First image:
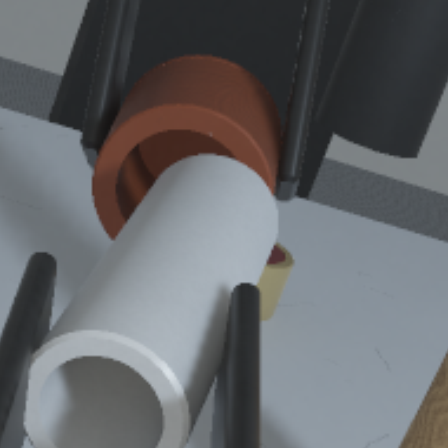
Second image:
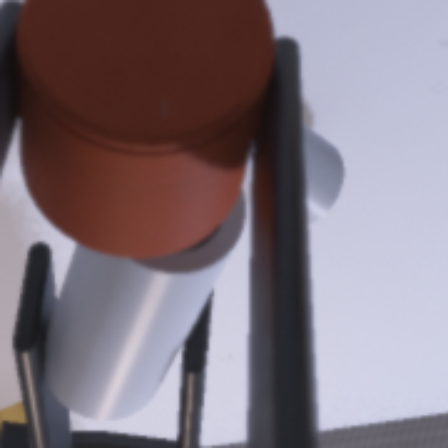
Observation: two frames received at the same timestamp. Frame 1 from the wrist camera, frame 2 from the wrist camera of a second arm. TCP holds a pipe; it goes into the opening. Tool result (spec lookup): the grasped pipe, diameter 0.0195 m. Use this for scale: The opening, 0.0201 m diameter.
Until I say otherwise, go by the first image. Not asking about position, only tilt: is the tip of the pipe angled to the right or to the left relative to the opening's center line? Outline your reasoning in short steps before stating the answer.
Tip at (211, 218)
50 mm back along its center line: (123, 374)
If it were straight, that would be at (171, 381)
The difference has a component of 48.2 px to the left
At about 8.81 px/mm, that's 48.2 / 8.81 = 5.5 mm
Its tail end leans asin(5.5 / 50) = 6° that way, so its tip points to the right
Answer: Right
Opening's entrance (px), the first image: (181, 192)
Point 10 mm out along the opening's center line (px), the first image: (173, 216)
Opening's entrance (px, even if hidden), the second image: (133, 154)
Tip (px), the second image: (171, 201)
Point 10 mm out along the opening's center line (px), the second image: (128, 191)
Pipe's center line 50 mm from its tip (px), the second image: (111, 339)
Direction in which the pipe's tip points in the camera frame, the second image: [0.15, -0.55, -0.82]
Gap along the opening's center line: 9.8 mm
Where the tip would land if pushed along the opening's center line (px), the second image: (177, 165)
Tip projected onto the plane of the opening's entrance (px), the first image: (217, 194)
